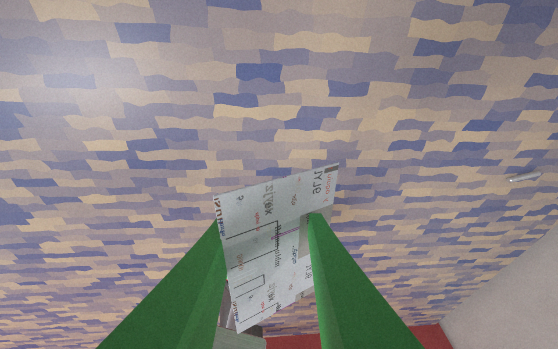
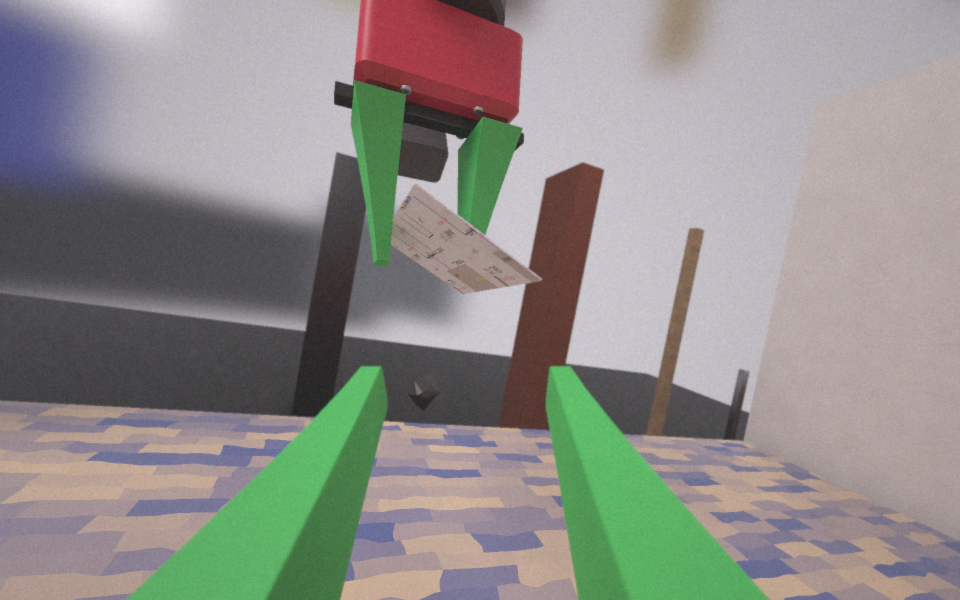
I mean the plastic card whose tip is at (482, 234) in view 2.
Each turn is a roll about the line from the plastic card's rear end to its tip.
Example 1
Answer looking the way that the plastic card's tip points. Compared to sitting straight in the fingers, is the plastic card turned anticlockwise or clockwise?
Anticlockwise
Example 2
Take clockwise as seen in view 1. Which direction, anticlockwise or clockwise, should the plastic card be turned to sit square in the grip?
Clockwise
